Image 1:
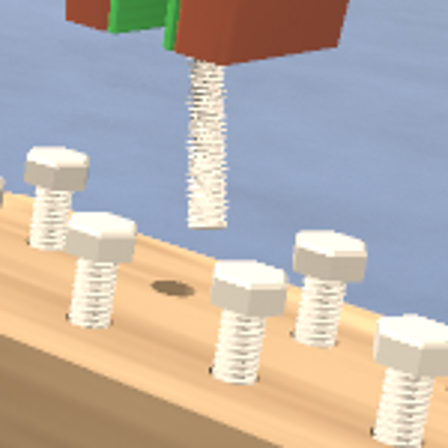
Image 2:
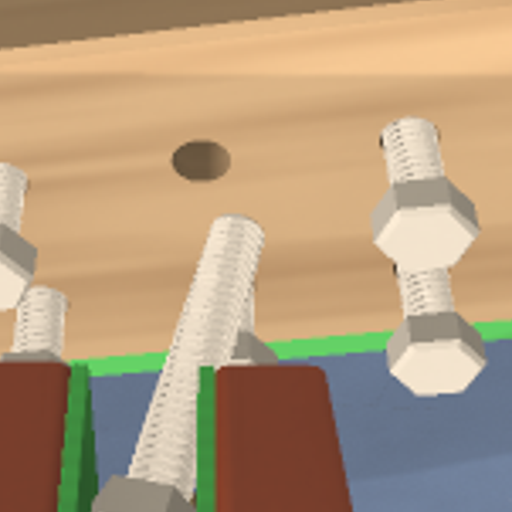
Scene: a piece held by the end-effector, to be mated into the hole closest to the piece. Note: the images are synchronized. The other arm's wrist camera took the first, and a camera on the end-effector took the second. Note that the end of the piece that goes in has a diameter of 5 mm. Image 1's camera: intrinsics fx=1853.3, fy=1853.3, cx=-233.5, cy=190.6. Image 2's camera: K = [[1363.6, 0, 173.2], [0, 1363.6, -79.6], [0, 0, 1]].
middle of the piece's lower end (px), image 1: [207, 228]
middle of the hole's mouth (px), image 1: [173, 288]
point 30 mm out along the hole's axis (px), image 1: [210, 54]
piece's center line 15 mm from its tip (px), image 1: [206, 105]
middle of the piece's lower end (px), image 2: [238, 232]
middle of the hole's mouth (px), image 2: [201, 161]
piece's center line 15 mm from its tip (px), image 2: [196, 366]
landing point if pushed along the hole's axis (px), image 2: [236, 158]
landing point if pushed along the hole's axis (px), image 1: [195, 296]
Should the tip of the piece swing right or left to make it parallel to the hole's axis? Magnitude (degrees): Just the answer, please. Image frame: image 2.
14 deg left
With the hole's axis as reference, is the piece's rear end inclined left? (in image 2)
yes
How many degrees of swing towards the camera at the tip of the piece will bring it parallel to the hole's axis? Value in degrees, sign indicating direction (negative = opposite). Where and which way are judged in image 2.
4
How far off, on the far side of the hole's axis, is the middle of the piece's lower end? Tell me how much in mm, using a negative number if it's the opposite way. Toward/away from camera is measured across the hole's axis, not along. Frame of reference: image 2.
-0.4
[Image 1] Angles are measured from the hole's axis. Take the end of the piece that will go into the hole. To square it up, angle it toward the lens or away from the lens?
Away from the lens
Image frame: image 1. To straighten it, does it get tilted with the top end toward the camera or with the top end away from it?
Top toward
